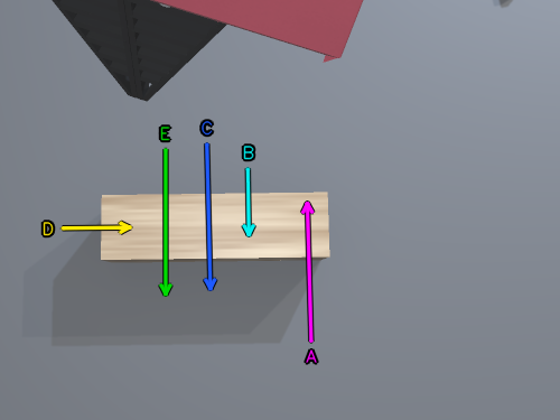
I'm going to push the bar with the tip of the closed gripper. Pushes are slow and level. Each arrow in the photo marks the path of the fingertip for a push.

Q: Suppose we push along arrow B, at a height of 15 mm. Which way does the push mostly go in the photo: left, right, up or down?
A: down

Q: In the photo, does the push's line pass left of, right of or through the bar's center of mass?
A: Right of it

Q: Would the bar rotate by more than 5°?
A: Yes
